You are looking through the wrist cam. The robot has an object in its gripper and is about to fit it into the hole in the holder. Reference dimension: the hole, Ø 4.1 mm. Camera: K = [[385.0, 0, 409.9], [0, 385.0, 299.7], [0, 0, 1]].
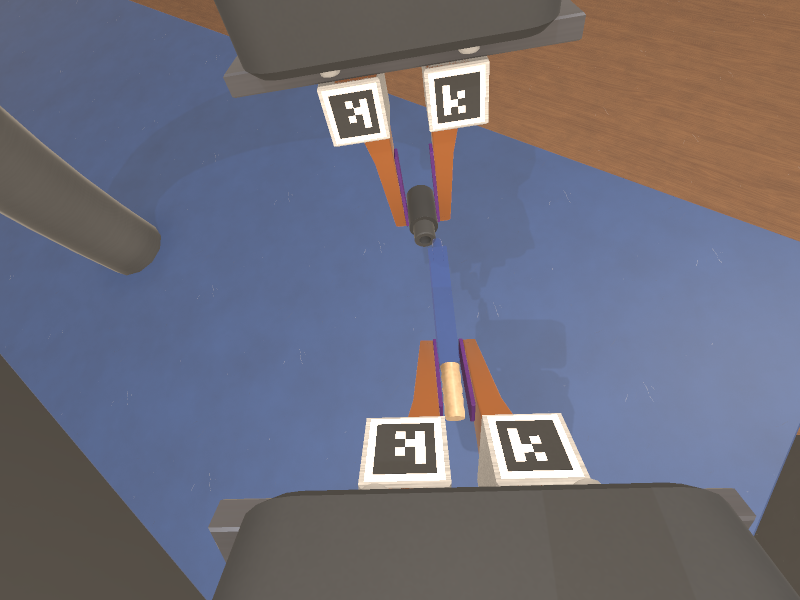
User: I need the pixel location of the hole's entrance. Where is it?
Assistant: [425, 240]
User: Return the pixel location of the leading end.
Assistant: [436, 240]
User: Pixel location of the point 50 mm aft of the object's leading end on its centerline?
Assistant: [451, 377]
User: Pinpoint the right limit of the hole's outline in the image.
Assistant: [430, 239]
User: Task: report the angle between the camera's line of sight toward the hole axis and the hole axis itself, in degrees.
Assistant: 48 degrees
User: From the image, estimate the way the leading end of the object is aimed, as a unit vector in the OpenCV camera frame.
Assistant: [-0.06, -0.90, 0.44]
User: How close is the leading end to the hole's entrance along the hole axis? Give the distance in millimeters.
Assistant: 1.8 mm
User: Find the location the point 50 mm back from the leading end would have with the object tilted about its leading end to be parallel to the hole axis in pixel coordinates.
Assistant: [454, 369]
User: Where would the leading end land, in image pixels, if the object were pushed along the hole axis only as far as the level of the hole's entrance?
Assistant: [436, 236]
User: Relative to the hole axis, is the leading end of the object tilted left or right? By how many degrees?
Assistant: Right, 1 degree
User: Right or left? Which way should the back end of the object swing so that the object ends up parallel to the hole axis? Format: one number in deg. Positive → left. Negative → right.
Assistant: -1
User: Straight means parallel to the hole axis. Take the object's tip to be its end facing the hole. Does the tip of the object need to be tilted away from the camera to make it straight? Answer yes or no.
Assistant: yes
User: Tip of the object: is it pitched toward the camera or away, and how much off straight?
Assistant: Toward, 7°
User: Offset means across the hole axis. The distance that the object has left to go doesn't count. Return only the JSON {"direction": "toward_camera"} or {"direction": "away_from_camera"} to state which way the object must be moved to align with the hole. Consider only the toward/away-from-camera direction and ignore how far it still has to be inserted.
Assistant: {"direction": "away_from_camera"}
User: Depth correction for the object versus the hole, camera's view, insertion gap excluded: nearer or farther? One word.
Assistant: farther
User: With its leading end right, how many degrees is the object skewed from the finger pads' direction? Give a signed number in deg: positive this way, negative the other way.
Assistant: -2
